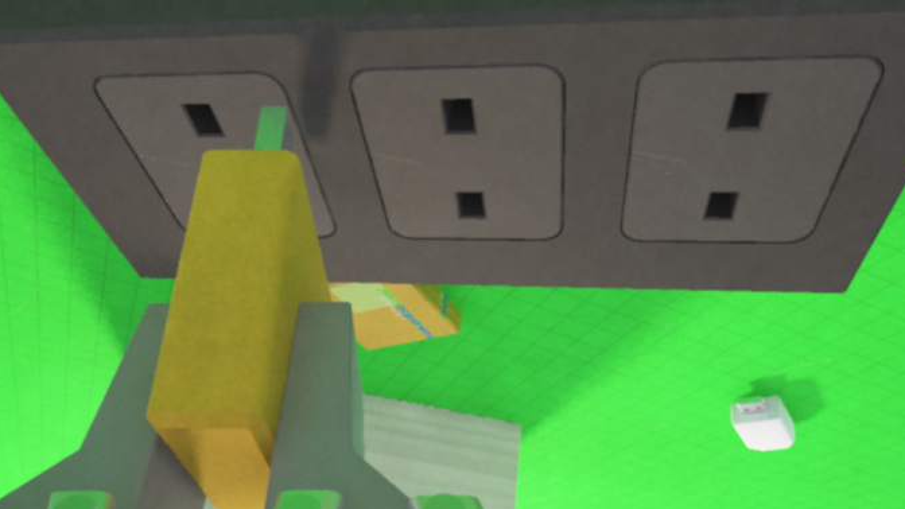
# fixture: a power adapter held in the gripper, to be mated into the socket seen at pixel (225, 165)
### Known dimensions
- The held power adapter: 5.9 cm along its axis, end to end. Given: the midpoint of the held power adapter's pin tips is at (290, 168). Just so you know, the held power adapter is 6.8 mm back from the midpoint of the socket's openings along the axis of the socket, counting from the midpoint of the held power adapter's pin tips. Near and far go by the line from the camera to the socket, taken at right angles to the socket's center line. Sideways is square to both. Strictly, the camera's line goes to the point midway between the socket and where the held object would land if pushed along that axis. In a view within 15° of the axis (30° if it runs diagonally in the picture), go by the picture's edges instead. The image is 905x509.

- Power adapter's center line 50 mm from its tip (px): (252, 435)
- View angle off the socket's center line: 51 degrees
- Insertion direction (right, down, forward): [0.12, -0.87, 0.48]
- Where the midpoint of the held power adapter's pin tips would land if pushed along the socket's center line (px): (298, 138)
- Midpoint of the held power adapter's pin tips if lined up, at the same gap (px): (216, 193)
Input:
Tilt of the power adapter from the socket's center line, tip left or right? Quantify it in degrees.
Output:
Left, 5 degrees
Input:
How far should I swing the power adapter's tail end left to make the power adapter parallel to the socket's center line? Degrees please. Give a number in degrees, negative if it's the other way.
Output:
5
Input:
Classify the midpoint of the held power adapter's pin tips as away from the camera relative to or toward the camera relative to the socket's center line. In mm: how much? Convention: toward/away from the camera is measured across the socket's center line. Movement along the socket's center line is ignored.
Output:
Toward, 13.6 mm
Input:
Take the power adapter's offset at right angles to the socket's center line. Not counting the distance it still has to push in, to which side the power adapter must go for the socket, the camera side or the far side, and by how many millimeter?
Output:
To the far side, 13.6 mm.
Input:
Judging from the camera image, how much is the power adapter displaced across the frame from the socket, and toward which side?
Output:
10.8 mm toward the right
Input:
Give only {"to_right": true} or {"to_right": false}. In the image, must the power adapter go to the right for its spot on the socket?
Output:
{"to_right": false}
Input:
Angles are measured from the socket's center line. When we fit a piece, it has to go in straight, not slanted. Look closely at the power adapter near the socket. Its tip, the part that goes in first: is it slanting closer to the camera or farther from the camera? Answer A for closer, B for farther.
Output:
B
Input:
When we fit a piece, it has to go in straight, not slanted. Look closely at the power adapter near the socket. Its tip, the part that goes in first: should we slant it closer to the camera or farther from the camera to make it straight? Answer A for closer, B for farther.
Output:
A
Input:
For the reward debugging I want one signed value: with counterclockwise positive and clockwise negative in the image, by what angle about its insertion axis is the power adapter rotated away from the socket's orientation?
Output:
-7°
